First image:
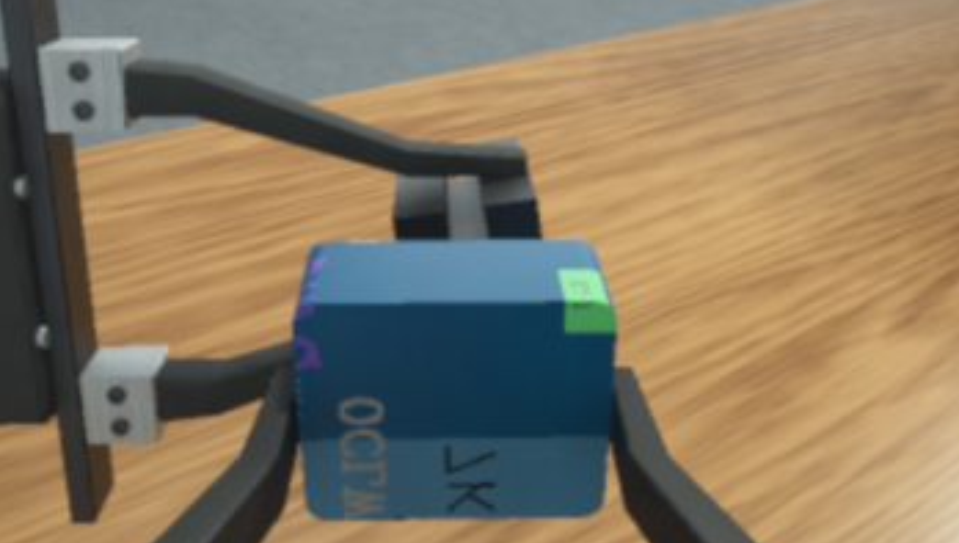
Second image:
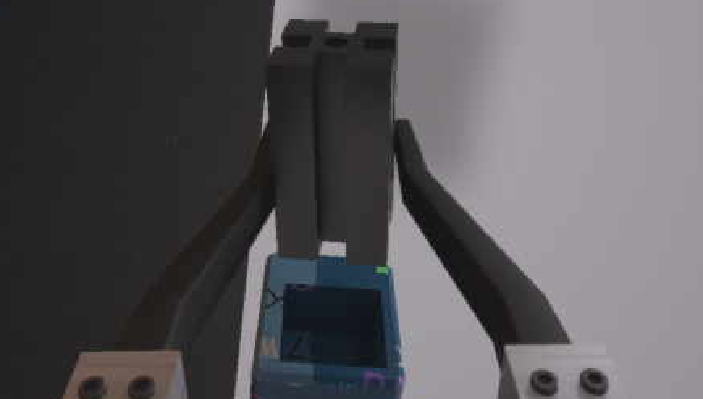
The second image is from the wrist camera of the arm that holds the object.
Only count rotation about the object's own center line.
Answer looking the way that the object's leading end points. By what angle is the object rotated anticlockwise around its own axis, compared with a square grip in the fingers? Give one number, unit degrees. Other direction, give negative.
-8

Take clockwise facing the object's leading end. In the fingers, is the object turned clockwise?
No

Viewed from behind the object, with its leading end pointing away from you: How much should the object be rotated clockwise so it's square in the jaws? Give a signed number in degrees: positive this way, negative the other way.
-8

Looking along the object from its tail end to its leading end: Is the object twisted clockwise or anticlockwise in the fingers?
Clockwise

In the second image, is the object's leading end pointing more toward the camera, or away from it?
Away
